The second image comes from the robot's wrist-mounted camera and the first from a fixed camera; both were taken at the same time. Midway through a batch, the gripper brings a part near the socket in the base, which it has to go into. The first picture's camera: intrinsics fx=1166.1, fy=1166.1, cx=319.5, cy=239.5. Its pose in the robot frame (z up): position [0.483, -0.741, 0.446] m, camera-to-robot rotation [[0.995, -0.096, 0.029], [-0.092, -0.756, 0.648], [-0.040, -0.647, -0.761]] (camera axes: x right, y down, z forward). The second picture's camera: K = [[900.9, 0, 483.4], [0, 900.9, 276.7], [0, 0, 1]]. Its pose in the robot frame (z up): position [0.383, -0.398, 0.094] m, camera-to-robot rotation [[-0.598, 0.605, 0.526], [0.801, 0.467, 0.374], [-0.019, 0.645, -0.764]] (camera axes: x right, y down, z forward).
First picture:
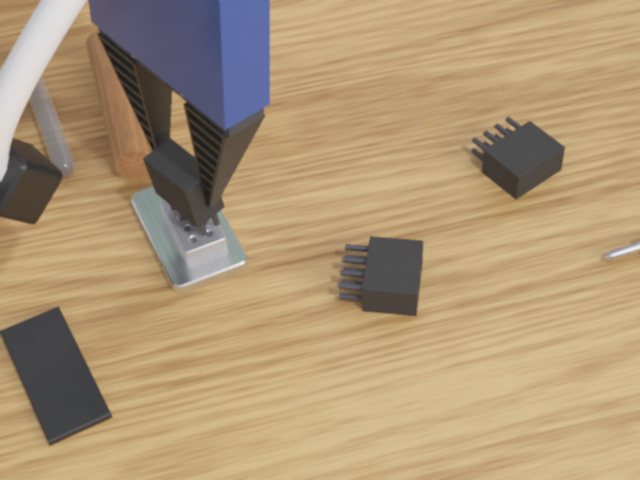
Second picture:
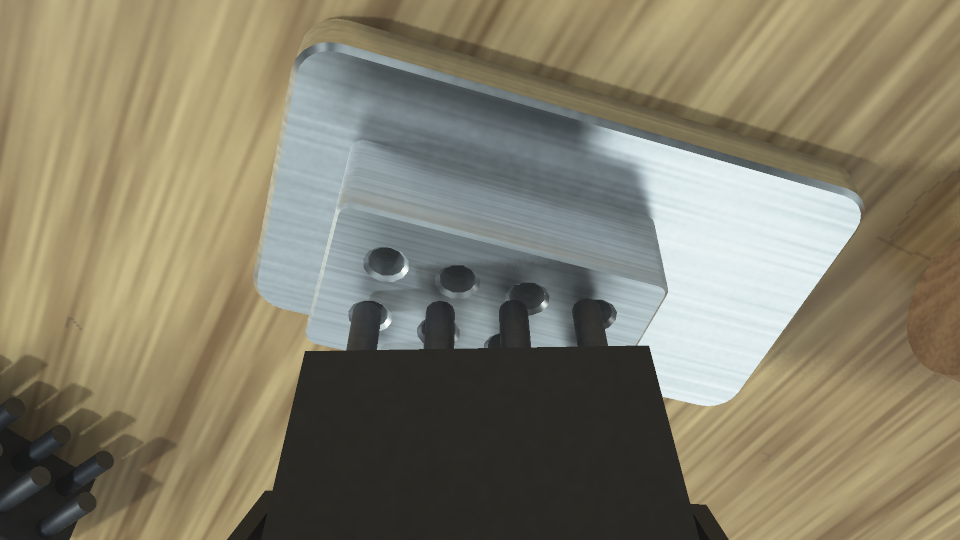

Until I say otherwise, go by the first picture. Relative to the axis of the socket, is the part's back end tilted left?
Yes

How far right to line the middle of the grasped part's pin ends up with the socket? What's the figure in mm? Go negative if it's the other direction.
-1.8

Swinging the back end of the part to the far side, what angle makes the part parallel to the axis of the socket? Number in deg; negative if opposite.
1

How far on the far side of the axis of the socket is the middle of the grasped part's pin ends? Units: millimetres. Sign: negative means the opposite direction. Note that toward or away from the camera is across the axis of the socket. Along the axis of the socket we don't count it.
0.5

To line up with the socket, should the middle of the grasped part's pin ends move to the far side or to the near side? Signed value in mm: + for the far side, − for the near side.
-0.5

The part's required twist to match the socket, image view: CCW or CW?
CW

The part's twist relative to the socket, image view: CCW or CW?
CCW

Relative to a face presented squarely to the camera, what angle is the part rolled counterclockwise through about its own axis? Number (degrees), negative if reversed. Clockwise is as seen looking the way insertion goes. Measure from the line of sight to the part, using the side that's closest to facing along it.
25
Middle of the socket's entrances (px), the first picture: (192, 219)
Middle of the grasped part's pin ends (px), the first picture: (195, 215)
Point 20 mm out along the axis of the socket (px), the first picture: (187, 192)
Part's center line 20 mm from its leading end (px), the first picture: (186, 189)
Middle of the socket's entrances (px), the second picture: (481, 316)
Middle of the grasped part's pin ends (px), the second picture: (477, 340)
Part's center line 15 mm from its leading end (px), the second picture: (478, 436)
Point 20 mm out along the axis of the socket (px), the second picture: (477, 458)
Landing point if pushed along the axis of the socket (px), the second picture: (477, 327)
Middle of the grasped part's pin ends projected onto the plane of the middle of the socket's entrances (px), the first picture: (195, 218)
